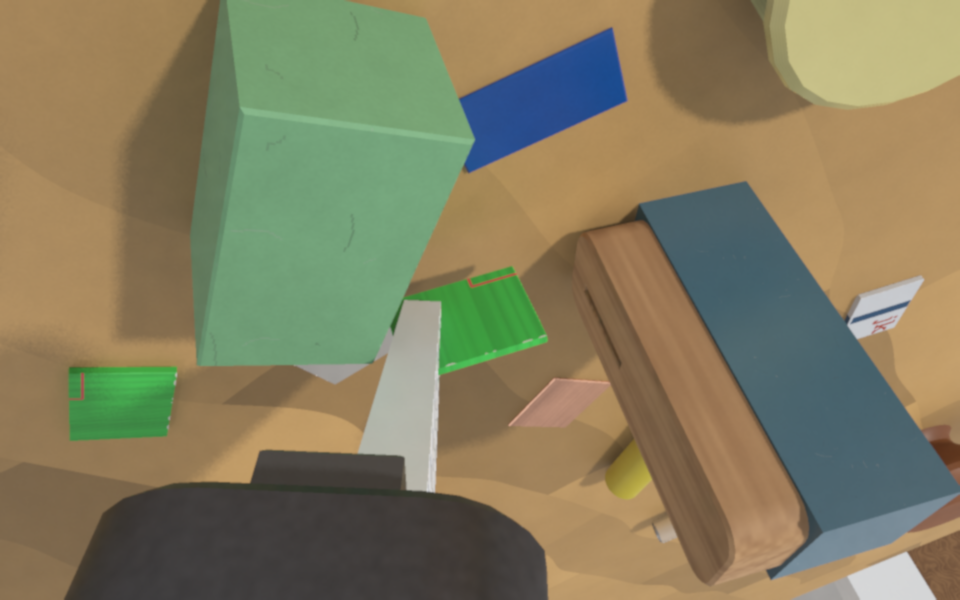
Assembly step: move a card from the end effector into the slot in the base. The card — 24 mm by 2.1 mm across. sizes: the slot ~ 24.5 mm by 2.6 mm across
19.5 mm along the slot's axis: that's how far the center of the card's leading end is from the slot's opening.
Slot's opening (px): (601,325)
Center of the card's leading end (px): (529,302)
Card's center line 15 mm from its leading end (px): (467,320)
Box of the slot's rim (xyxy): [584, 284, 620, 368]
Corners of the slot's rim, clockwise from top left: (585,284), (620,362), (619,368), (584,290)
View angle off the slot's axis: 72°
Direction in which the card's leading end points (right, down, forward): [0.95, -0.28, 0.12]
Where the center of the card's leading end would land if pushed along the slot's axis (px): (609,284)

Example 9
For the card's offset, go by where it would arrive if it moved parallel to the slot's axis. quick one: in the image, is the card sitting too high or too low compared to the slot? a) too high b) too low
a

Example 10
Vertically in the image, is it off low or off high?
High

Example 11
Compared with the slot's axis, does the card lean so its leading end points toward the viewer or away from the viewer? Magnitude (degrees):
2° toward

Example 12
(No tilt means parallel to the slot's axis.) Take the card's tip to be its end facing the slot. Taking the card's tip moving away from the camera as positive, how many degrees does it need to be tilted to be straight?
2°

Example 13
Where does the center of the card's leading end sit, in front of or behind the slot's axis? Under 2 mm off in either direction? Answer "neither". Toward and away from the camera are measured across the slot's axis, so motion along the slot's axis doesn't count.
In front

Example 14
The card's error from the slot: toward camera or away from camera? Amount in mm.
Toward camera, 13 mm.

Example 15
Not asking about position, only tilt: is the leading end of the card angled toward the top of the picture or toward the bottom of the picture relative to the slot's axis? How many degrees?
4° up

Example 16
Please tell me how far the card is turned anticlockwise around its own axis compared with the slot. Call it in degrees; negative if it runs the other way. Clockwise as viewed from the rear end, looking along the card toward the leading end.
9

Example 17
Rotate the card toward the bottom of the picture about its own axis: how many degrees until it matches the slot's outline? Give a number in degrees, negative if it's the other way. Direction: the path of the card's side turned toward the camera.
9
